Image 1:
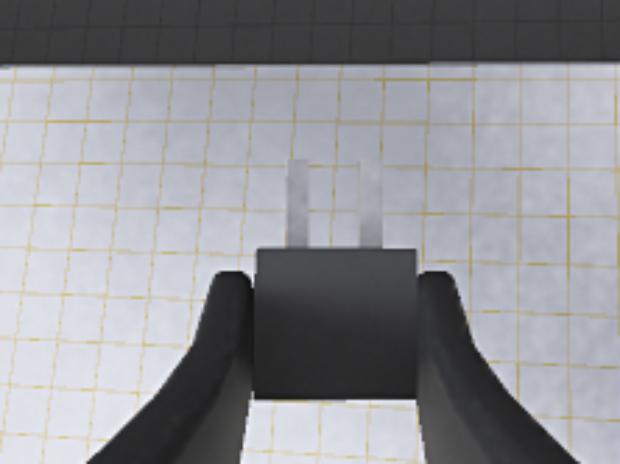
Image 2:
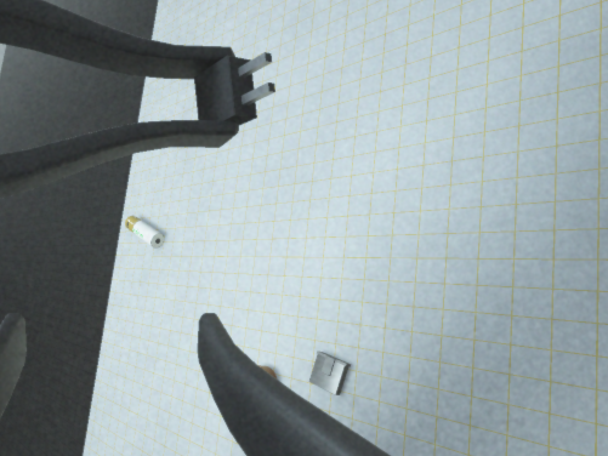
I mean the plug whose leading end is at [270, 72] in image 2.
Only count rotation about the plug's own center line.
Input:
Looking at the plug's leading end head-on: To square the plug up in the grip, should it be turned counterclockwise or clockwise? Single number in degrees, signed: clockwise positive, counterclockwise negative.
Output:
4
